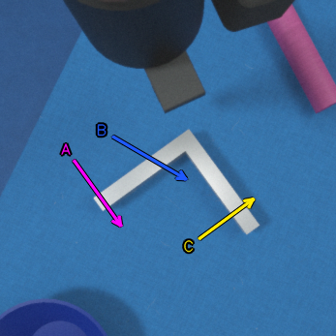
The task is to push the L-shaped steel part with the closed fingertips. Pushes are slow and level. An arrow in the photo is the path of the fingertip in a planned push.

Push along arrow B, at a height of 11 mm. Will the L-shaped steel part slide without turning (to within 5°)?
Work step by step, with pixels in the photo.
The push goes from [113, 136] to [185, 178].
In the photo, it goes mostly right.
The center of mass is at [182, 178].
The push's line passes through the center of mass.
Pushing right, through the center of mass, slides it with almost no turn.
Answer: Yes
